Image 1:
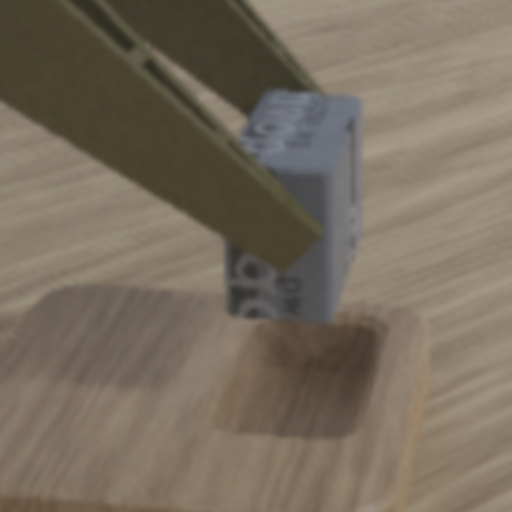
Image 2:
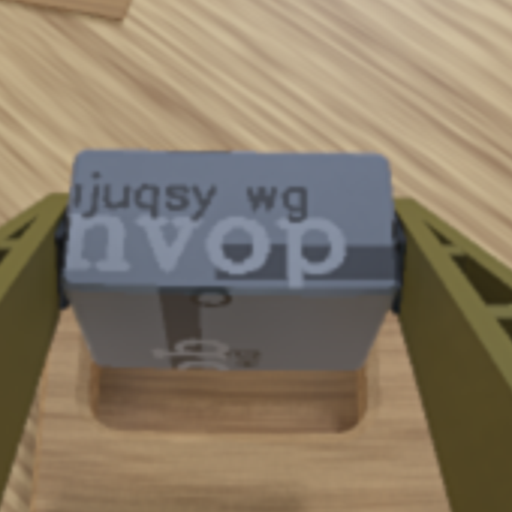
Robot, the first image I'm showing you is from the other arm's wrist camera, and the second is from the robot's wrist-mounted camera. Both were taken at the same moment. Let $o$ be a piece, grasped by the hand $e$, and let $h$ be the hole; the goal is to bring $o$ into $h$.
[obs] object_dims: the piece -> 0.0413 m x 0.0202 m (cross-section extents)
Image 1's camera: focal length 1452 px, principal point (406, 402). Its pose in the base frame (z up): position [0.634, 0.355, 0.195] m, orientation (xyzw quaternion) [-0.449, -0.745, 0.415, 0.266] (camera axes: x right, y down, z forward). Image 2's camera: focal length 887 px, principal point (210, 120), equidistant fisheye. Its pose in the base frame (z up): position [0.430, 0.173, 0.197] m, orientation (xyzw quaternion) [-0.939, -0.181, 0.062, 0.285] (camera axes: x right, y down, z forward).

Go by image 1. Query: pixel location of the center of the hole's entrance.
(299, 368)
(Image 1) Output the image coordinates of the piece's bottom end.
(297, 274)
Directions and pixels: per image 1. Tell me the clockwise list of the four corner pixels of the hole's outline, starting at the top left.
(256, 310), (382, 319), (349, 436), (204, 425)
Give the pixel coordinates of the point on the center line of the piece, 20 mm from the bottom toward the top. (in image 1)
(296, 180)
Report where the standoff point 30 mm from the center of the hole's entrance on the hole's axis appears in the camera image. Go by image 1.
(297, 235)
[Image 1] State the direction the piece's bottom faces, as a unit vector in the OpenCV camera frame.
[-0.02, 0.86, 0.51]
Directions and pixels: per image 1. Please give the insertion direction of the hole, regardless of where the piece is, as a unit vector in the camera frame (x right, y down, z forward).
[-0.02, 0.86, 0.51]
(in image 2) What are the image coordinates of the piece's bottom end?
(229, 309)
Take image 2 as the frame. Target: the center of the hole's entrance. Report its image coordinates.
(228, 354)
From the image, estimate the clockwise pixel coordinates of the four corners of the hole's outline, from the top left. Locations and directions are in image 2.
(96, 278), (363, 282), (370, 430), (84, 425)
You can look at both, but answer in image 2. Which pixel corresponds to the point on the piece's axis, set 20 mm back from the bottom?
(230, 254)
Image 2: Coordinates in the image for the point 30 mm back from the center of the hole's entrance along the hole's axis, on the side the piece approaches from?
(229, 287)
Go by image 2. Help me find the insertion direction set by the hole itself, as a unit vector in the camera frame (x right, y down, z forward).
[0.01, 0.56, 0.83]
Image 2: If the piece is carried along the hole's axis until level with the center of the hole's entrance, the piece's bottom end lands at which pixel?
(228, 354)
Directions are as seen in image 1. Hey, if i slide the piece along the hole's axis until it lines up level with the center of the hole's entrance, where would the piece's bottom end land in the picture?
(299, 368)
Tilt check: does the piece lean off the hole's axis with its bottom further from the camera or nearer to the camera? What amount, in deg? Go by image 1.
0°
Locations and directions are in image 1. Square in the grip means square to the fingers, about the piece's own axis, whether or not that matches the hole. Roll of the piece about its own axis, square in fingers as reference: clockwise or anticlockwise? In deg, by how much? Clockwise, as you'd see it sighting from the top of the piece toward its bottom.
0°
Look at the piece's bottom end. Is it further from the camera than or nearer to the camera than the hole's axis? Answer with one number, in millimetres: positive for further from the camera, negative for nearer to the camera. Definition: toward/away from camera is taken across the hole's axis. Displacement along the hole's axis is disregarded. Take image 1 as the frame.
0
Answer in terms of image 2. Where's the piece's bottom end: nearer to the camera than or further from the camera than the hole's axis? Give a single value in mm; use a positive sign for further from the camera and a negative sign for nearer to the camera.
0
